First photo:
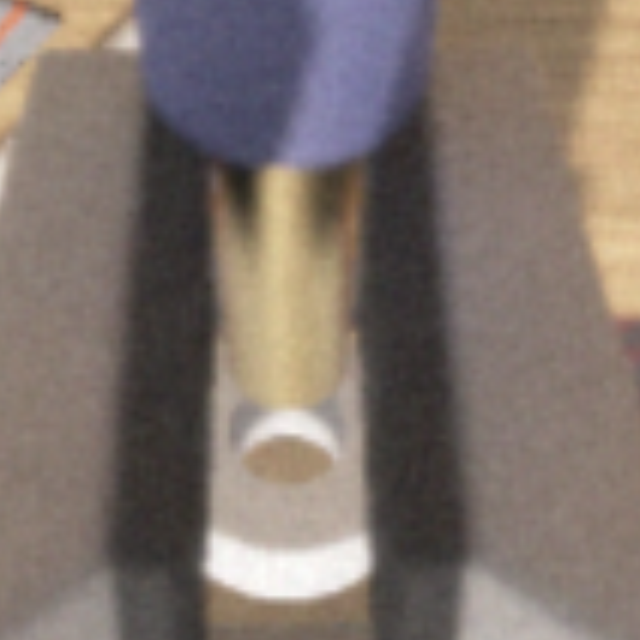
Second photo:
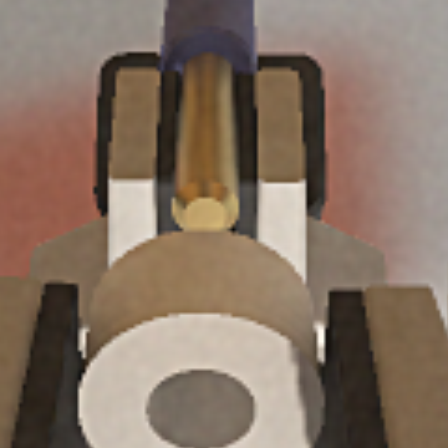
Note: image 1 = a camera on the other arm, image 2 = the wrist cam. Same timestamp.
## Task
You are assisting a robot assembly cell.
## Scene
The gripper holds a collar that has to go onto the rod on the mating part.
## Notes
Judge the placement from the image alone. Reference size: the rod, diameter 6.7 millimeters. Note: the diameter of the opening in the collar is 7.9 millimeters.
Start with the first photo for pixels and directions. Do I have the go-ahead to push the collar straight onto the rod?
No. Shift the collar 6 mm toward the camera. Then slide it straight on.
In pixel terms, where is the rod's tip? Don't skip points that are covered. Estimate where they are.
[287, 364]
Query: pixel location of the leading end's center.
[287, 431]
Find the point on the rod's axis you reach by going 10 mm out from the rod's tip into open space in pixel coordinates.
[287, 431]
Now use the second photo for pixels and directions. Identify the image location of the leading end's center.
[202, 320]
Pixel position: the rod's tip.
[205, 215]
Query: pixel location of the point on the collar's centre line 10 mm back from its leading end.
[201, 402]
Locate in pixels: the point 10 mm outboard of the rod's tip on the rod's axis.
[204, 274]
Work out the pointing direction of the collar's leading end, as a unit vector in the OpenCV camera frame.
[-0.01, -0.39, 0.92]
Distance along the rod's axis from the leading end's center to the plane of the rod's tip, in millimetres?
24 mm
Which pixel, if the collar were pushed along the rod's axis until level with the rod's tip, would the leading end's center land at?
[205, 165]
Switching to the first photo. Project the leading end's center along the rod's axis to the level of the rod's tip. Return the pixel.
[287, 272]
